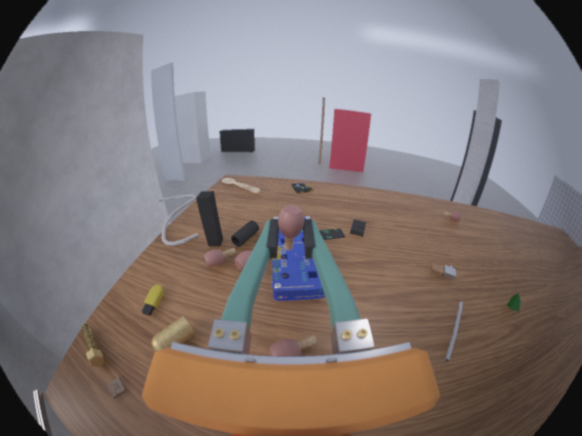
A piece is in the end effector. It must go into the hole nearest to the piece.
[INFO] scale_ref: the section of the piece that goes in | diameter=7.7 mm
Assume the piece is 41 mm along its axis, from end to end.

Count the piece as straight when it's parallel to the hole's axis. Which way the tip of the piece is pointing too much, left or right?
It points too much to the left.

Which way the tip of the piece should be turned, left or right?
It should be turned to the right.

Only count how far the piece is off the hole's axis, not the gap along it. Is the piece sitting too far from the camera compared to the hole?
No

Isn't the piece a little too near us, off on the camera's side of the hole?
Yes

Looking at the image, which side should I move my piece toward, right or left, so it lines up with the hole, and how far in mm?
Left, 2.9 mm

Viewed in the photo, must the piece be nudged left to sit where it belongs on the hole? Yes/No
Yes

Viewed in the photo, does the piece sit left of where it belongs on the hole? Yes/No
No
